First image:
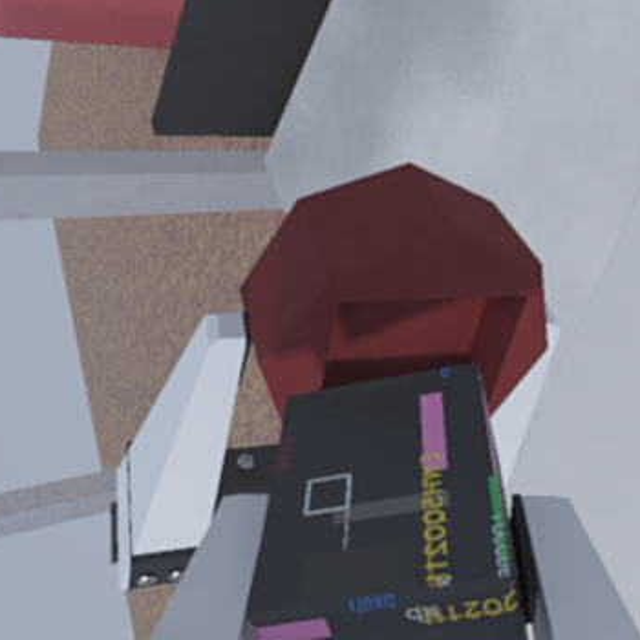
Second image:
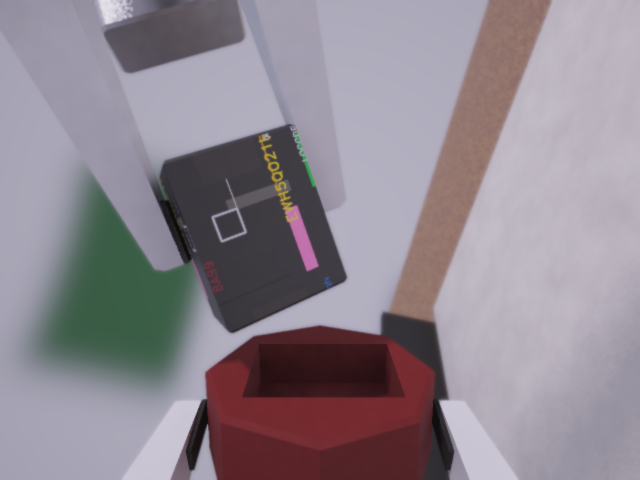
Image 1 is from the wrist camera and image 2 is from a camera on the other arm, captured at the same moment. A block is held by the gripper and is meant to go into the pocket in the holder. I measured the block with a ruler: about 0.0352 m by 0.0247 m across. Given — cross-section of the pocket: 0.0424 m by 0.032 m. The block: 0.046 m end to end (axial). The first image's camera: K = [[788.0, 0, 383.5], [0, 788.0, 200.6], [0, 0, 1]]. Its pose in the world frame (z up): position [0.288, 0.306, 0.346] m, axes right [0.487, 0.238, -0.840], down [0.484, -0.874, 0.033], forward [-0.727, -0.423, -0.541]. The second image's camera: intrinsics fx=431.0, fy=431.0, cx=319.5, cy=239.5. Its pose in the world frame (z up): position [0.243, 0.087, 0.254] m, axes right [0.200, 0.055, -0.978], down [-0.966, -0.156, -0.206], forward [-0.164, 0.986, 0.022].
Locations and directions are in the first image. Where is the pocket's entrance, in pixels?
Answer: (420, 357)

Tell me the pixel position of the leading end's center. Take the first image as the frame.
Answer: (396, 427)

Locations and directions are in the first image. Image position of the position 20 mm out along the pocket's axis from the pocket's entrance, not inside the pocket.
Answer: (455, 427)

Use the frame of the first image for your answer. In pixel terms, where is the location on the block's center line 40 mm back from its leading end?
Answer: (396, 624)

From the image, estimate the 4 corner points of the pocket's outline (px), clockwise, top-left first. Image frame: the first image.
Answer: (339, 301), (527, 295), (488, 404), (313, 419)

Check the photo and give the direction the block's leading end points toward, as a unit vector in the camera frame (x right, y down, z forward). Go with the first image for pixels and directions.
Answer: [0.01, -0.44, 0.90]

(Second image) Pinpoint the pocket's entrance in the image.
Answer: (323, 367)

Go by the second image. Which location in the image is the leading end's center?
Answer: (279, 300)

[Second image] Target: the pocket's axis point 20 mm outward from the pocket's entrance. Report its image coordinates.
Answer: (323, 303)

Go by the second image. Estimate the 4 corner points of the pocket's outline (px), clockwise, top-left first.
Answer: (258, 343), (386, 343), (405, 397), (241, 397)

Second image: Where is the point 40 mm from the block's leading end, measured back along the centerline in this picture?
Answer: (229, 168)

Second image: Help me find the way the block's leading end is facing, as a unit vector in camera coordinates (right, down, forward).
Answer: [0.33, 0.93, 0.14]

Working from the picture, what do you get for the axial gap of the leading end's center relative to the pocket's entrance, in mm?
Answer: 20 mm

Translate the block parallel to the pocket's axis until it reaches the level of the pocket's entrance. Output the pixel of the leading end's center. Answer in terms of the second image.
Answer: (280, 364)

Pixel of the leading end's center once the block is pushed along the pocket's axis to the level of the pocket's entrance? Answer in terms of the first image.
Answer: (365, 355)

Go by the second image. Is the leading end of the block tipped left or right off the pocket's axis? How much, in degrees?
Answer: right, 19°

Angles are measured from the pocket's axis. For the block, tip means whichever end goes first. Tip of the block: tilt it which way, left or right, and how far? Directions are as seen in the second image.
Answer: 19° to the left

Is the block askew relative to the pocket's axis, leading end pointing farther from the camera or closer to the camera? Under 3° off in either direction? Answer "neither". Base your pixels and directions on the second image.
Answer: closer

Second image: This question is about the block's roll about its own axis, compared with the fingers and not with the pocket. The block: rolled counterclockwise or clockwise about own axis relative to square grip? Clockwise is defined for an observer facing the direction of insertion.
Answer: counterclockwise

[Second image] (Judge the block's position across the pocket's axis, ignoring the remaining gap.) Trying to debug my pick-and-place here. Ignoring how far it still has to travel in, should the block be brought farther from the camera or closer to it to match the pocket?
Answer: Closer

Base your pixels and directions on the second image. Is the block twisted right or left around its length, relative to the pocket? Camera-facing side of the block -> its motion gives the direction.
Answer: right

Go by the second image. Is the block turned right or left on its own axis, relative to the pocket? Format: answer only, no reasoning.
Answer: right

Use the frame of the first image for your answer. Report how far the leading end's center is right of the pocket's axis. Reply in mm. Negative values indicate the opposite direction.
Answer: -10

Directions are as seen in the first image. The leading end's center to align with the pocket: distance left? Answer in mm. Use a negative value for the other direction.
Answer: -10
